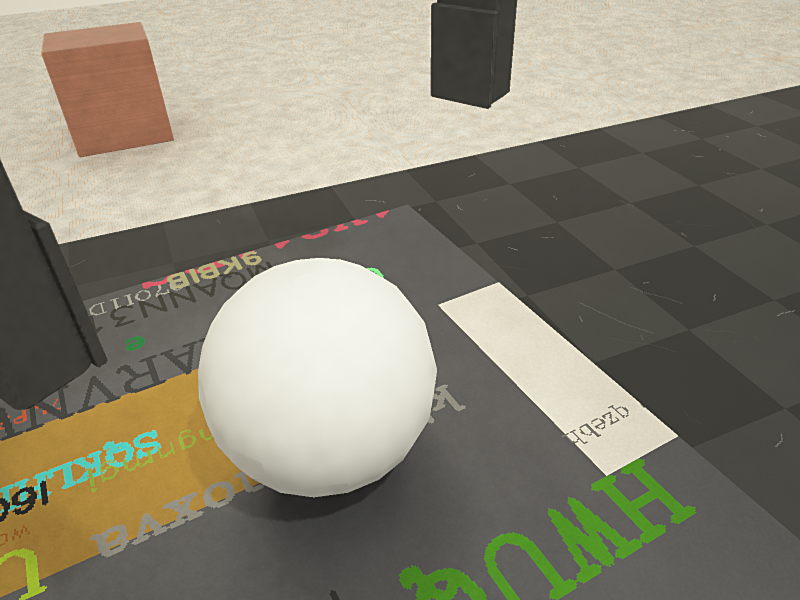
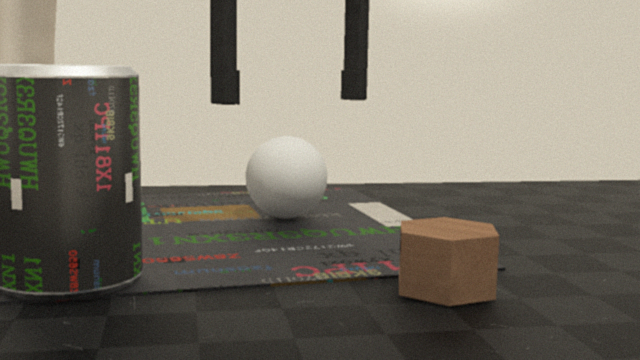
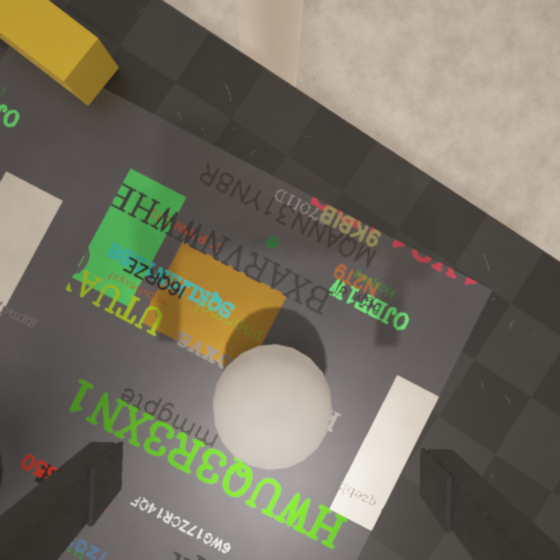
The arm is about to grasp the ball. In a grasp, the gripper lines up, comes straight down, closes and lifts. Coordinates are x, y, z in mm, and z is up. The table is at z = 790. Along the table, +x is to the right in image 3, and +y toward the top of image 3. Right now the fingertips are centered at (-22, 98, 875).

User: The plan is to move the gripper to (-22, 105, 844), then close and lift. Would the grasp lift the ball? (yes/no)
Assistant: no

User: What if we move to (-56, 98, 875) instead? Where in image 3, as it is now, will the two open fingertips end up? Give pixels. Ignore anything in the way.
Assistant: (26, 465) and (324, 471)

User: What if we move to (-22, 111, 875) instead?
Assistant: (123, 428) and (419, 434)

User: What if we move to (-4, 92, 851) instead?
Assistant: (186, 454) and (440, 459)

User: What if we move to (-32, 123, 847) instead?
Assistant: (126, 377) and (372, 383)

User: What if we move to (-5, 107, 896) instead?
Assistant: (148, 465) and (497, 472)
